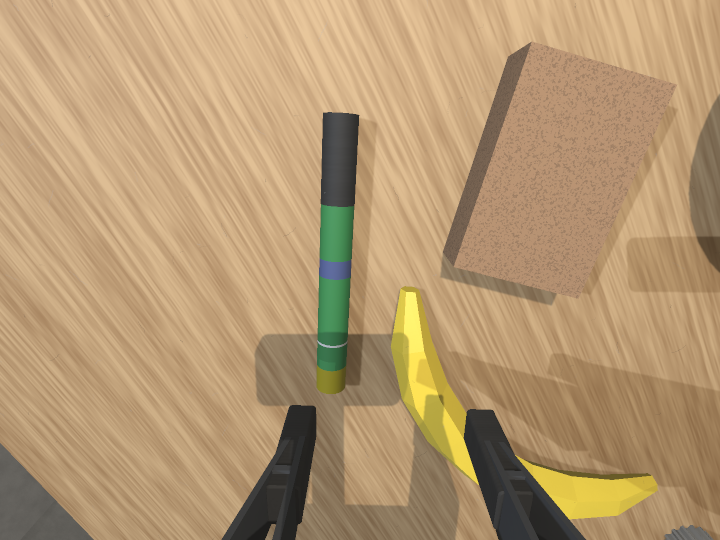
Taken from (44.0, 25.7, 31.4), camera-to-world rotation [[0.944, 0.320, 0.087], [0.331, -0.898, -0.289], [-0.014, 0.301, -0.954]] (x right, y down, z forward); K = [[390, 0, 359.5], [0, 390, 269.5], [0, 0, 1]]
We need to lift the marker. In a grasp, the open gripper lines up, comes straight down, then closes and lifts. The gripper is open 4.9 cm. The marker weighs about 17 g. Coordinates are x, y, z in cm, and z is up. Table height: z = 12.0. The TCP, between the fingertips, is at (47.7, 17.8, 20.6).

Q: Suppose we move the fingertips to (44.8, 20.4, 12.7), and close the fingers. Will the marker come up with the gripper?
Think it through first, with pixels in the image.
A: Open fingertips: (295, 255) and (393, 257)
Their height above the table: 0.7 cm
Way in: clear.
The fingers overlap it by 0.9 cm from their tips.
Width at the pads: 1.5 cm
Once gripped, the pads press on it head-on.
Weight: about 17 g
Center of mass: (335, 263), 0.3 cm horizontally from the middle of where it's gripped
The pads can hold that.
Answer: Yes

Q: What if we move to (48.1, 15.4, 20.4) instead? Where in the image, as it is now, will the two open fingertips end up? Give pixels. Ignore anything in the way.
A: (306, 473) and (444, 476)

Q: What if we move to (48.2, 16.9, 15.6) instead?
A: (333, 365) and (439, 367)

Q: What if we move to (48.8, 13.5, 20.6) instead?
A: (308, 522) and (442, 526)

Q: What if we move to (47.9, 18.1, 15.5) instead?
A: (335, 342) and (443, 344)

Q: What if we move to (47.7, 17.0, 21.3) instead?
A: (307, 452) and (459, 456)

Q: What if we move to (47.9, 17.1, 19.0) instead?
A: (322, 408) and (452, 411)
